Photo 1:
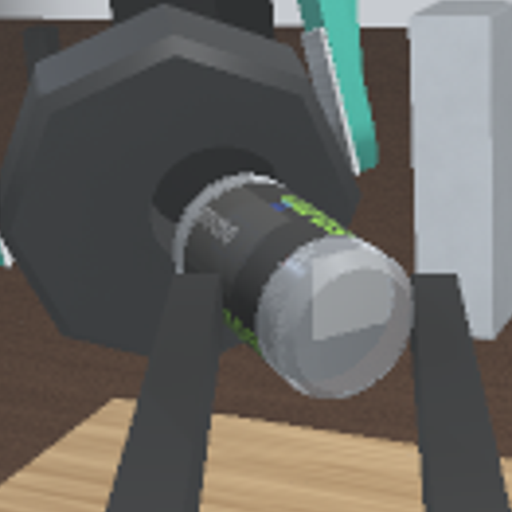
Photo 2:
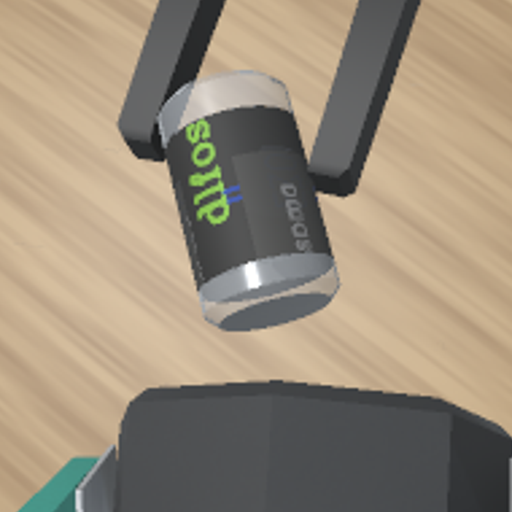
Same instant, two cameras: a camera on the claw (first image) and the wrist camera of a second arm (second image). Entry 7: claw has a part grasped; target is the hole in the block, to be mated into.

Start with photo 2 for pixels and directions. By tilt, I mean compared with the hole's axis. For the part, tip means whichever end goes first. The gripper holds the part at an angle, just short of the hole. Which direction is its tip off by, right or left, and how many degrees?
Right, 18 degrees
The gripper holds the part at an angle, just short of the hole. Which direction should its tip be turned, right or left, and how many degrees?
Left, 18 degrees
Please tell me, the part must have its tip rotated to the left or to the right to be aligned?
To the left.
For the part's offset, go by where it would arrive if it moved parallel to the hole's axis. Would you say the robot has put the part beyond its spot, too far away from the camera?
No
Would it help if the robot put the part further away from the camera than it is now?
Yes
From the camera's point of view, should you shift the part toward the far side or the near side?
The far side
